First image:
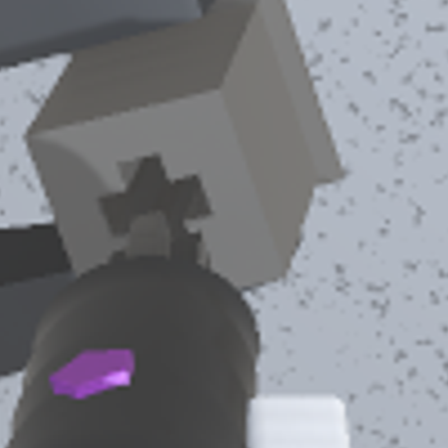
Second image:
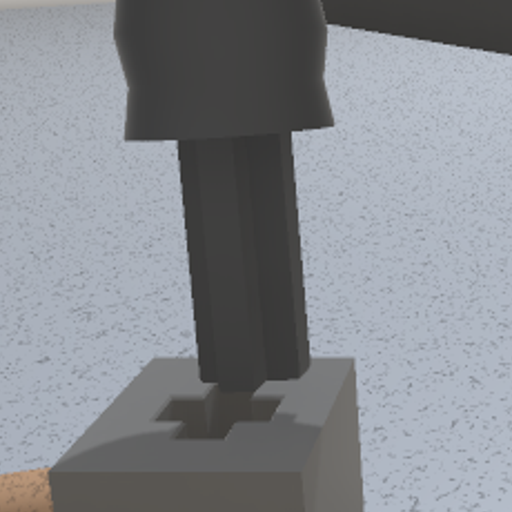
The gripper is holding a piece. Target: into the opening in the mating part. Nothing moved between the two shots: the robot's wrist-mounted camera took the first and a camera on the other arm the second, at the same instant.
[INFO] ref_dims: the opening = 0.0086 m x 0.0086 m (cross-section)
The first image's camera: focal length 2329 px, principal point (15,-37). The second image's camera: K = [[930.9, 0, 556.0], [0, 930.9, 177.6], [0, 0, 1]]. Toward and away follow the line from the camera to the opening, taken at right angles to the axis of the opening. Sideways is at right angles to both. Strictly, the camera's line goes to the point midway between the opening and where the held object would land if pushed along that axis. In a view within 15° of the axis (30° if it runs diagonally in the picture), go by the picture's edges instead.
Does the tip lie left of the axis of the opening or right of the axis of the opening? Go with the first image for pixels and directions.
right
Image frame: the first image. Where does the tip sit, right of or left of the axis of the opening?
right
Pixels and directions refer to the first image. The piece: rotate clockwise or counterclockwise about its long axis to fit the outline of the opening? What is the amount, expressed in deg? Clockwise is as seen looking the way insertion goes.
3 deg counterclockwise
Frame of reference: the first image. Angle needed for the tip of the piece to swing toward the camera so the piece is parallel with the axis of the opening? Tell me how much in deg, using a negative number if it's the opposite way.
+8
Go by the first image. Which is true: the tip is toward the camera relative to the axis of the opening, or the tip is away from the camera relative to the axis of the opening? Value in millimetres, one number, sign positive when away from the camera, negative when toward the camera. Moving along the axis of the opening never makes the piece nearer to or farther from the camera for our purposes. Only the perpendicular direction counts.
+2
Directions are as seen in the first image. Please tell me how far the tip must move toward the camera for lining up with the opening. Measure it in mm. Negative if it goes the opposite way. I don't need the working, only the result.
+2
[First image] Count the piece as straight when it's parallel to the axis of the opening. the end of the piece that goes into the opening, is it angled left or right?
left
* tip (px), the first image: (161,255)
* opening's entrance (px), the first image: (154,207)
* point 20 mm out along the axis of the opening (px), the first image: (100,326)
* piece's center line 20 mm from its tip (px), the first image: (144,357)
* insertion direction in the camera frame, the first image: [0.25, -0.34, 0.91]
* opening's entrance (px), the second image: (218,408)
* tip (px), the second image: (256,376)
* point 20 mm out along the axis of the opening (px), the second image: (191,151)
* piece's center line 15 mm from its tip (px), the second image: (238,177)
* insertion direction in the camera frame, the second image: [0.00, 0.96, 0.26]
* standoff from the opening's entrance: 3 mm
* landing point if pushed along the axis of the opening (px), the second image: (259,407)
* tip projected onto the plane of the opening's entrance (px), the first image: (167,240)
